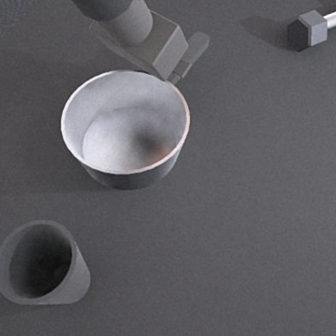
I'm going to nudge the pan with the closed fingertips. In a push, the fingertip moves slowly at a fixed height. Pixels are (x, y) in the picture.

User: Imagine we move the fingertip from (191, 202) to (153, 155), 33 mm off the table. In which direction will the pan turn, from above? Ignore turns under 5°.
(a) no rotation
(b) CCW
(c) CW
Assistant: a
